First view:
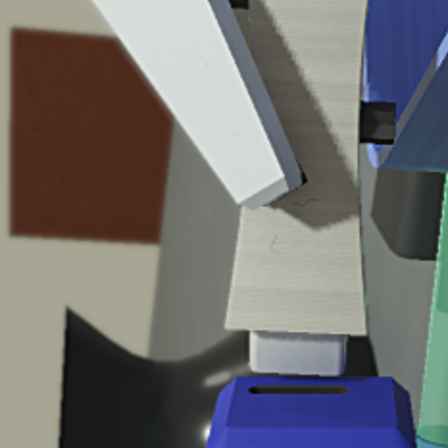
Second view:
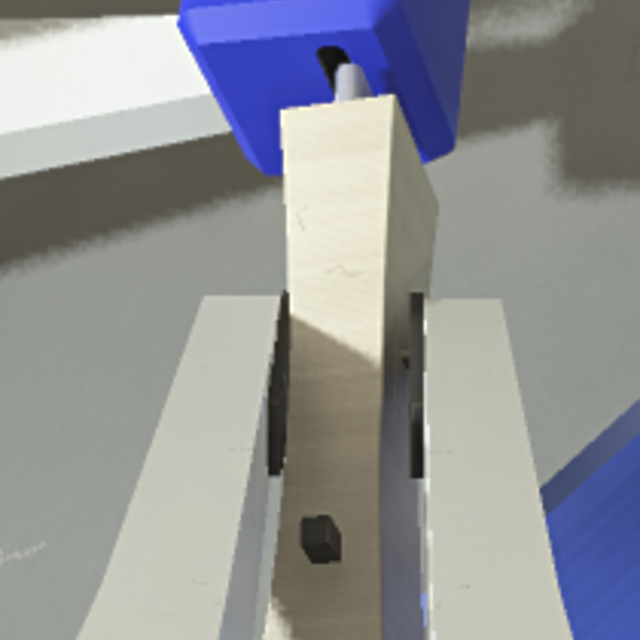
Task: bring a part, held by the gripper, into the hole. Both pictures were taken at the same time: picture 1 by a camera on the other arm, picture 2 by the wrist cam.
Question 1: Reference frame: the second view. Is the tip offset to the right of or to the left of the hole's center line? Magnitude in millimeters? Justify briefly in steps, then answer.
Tip at (363, 101), hole at (347, 89)
Gap along the axis ≈ 1.8 mm
Pushed straight in, it lands at (365, 86)
Its miss has a component of 17.8 px to the right
Scale that way ≈ 10.32 px/mm
Offset = 17.8 / 10.32 = 1.7 mm
Final answer: 1.7 mm right

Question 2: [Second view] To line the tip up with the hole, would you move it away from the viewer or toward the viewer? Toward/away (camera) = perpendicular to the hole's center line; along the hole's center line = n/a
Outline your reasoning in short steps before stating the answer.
The second view: tip at (363, 101), hole at (347, 89)
The first view: tip at (297, 371), hole at (298, 389)
Let g be the gap along the axis, d the offset away from the second view's camera, and s the offset to the right in the second view
s ≈ 1.7 mm
In the second view it looks 0.9 mm out along the axis: 0.79 g + 0.61 d = 0.9
In the first view it looks -0.2 mm across the axis (right is positive): 0.92 d + 0.4 s = -0.2
Solving: g = 1.9 mm, d = -1.0 mm
Final answer: away

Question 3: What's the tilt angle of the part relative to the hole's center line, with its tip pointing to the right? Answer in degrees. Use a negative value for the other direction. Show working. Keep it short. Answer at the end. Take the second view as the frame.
Tip at (363, 101)
50 mm back along its center line: (350, 607)
If it were straight, that would be at (292, 599)
The difference has a component of 59.2 px to the right
At about 12.6 px/mm, that's 59.2 / 12.6 = 4.7 mm
Its tail end leans asin(4.7 / 50) = 5° that way, so its tip points to the left
Final answer: -5

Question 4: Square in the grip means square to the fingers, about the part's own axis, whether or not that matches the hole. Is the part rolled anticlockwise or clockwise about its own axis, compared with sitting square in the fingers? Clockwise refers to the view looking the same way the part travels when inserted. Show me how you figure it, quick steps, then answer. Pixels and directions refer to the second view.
Across its tip, its midline runs from (352, 103) to (375, 100)
Square in the fingers, that would run from (351, 101) to (375, 101)
So it's rolled about 14° anticlockwise
Final answer: anticlockwise

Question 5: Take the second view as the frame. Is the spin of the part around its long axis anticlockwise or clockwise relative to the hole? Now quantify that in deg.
2° clockwise
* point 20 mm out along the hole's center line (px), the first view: (296, 244)
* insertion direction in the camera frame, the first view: [0.00, 0.96, 0.29]
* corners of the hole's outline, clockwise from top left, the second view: (314, 48), (341, 46), (378, 128), (352, 131)
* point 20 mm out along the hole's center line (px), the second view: (321, 263)
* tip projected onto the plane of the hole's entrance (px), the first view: (297, 384)

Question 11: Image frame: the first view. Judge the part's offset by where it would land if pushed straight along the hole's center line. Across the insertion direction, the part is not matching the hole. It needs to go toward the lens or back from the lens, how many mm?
Toward the lens, 1.9 mm.

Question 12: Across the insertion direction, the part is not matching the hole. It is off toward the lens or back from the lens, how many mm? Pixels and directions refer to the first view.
Back from the lens, 1.9 mm.
